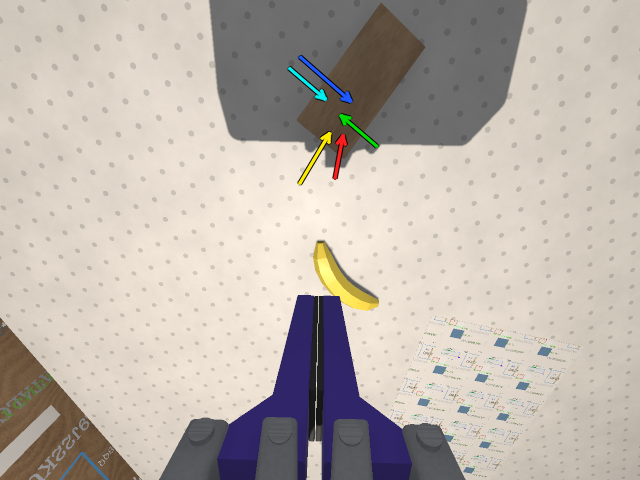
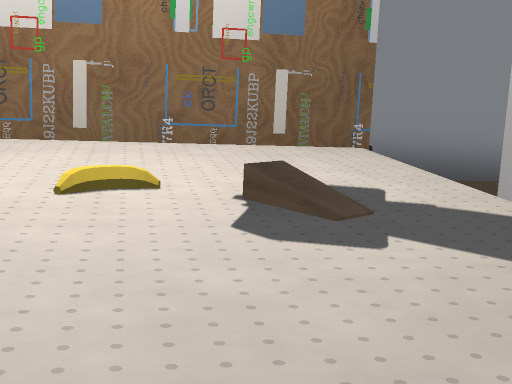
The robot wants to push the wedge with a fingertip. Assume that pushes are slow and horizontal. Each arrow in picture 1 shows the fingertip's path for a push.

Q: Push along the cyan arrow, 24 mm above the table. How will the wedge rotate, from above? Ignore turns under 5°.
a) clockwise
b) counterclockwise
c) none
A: b
